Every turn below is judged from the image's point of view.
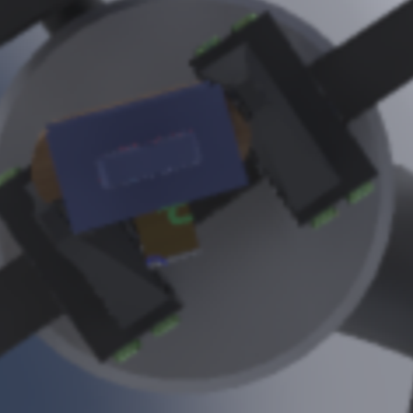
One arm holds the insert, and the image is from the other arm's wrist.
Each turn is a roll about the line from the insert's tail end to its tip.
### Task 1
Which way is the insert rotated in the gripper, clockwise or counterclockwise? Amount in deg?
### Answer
clockwise, 18°
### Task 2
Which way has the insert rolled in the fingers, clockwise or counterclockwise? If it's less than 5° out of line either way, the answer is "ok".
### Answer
clockwise
